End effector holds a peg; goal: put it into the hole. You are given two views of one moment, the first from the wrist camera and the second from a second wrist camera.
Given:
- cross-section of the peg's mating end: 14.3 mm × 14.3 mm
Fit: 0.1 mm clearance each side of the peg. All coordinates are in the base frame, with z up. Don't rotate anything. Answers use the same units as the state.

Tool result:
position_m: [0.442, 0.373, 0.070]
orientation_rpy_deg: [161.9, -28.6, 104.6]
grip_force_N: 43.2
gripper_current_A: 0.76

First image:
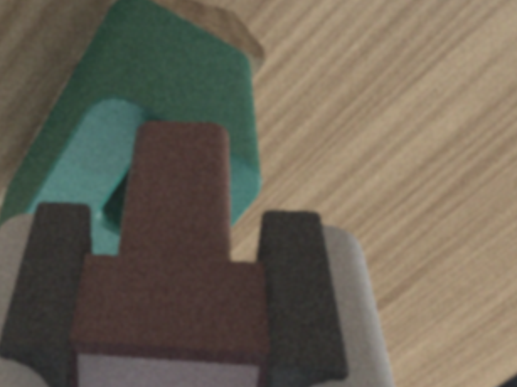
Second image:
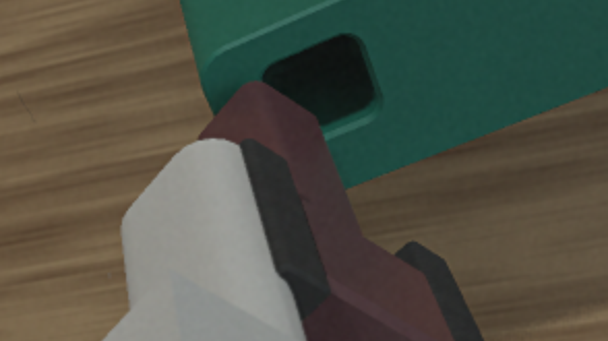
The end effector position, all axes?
[0.442, 0.373, 0.070]
